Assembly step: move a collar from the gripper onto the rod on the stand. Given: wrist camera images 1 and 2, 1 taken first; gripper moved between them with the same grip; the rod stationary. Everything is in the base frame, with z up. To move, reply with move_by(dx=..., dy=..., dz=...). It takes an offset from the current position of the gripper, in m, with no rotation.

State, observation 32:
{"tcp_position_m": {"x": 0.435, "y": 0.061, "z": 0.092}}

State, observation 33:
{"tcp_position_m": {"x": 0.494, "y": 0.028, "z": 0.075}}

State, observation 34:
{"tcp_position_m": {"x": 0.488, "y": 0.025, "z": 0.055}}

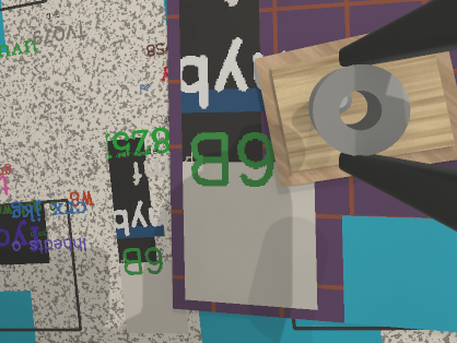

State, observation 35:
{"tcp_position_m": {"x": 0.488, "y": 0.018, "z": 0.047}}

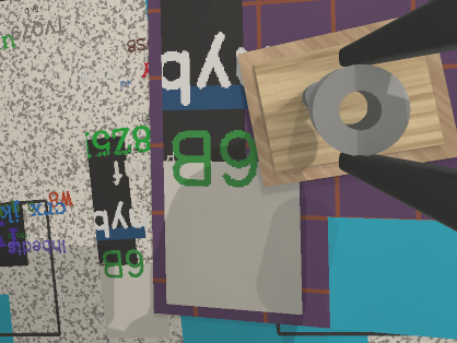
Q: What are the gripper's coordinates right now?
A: {"x": 0.488, "y": 0.018, "z": 0.047}
